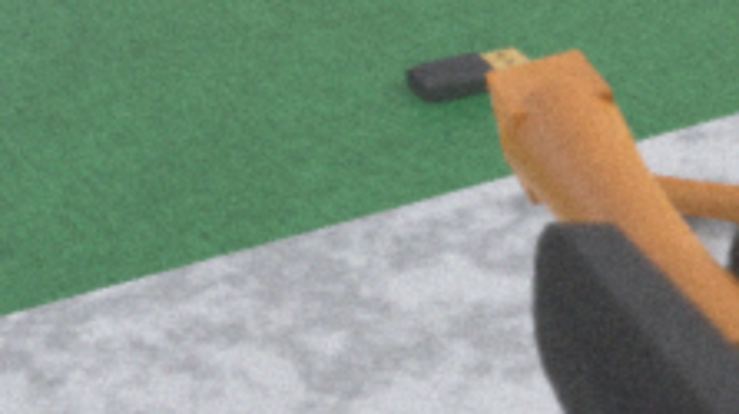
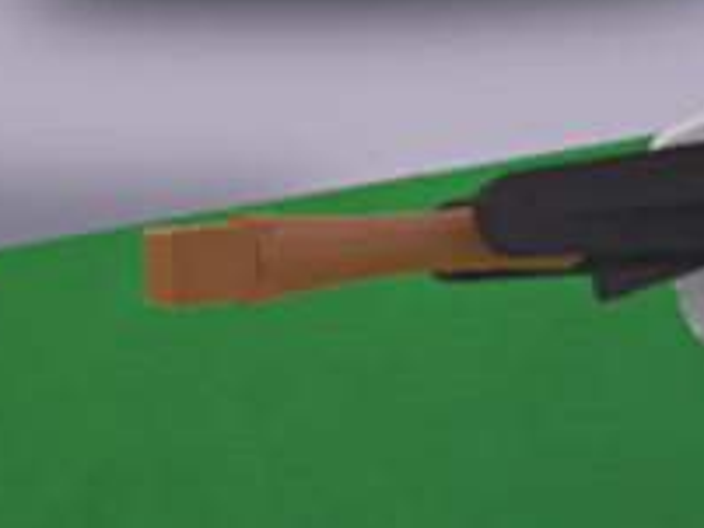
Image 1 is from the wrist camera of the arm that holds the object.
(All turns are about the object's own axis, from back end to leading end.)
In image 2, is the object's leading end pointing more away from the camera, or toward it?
Toward
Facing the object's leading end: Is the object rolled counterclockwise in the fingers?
No
